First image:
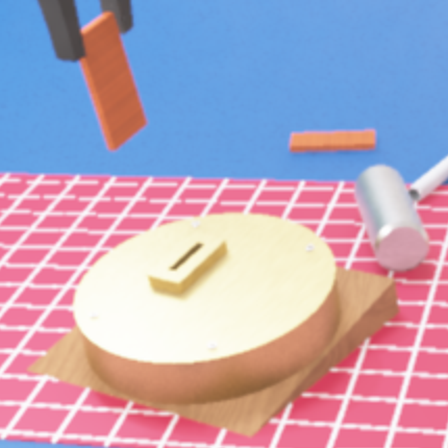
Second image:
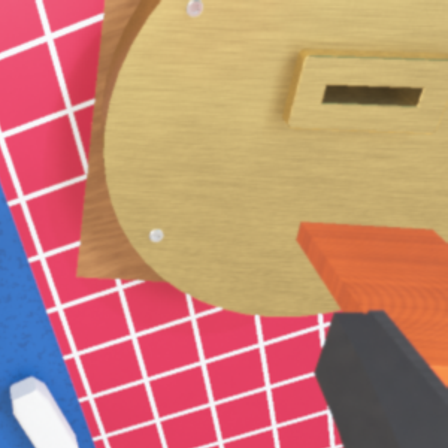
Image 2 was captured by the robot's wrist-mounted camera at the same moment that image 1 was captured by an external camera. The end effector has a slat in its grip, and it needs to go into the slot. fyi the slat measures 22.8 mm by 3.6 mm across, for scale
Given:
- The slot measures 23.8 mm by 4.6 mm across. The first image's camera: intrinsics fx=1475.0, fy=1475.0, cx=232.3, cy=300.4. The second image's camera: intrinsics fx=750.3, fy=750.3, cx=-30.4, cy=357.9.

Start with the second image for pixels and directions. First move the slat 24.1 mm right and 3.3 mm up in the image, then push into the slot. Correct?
Not yet. Tilt the slat's back end 5.2° down in the image, pivoting on its tip. Then make that move, and guide it straight in.
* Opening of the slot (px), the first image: x=186, y=256
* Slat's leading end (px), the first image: x=128, y=137
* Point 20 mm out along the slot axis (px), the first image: x=178, y=218
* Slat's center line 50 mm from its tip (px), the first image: x=92, y=25
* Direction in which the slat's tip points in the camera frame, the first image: [0.25, 0.82, 0.51]
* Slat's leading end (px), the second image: x=362, y=234
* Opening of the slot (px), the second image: x=372, y=95
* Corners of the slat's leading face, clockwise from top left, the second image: x=300, y=221, x=431, y=228, x=425, y=247, x=295, y=239
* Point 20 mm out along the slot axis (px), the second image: x=400, y=121
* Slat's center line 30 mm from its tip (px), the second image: x=427, y=309
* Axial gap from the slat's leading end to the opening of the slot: 73.8 mm
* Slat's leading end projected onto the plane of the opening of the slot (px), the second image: x=272, y=106
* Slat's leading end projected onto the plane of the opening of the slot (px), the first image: x=161, y=286
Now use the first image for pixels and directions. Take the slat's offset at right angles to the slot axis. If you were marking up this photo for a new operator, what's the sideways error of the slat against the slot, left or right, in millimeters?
Left, 13.5 mm
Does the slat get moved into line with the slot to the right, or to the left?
right
